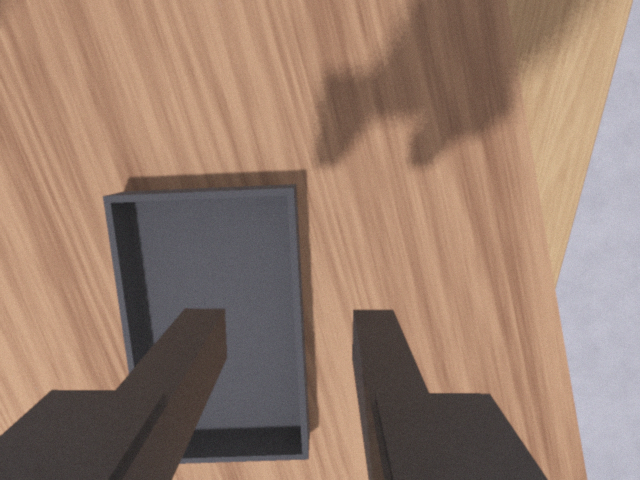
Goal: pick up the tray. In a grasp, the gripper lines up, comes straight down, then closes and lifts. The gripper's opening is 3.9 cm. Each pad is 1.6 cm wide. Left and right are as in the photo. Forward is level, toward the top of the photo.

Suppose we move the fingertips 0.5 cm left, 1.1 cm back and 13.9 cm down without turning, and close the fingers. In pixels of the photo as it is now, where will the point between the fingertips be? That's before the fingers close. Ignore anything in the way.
(298, 257)

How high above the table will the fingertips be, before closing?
1.3 cm

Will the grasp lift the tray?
Yes.

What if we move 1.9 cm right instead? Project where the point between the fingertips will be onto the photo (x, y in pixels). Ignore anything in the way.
(351, 332)

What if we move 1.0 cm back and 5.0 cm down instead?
(298, 307)

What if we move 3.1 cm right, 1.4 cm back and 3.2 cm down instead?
(375, 331)

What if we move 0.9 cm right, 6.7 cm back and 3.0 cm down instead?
(319, 455)

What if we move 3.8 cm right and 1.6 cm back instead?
(409, 381)

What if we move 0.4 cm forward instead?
(289, 320)

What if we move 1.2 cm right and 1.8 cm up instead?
(330, 360)
